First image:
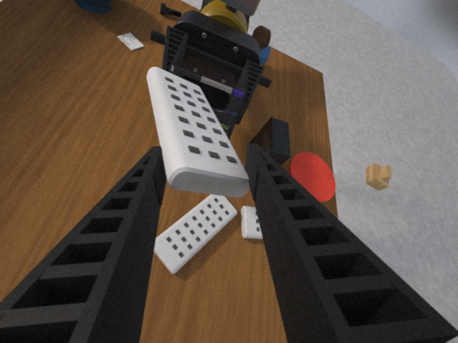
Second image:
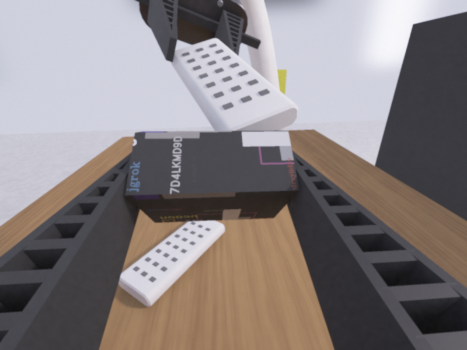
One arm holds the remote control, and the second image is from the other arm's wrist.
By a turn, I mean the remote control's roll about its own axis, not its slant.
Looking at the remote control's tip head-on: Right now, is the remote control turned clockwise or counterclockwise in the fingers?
counterclockwise
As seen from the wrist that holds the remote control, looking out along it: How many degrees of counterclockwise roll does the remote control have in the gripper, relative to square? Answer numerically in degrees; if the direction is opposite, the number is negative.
-30
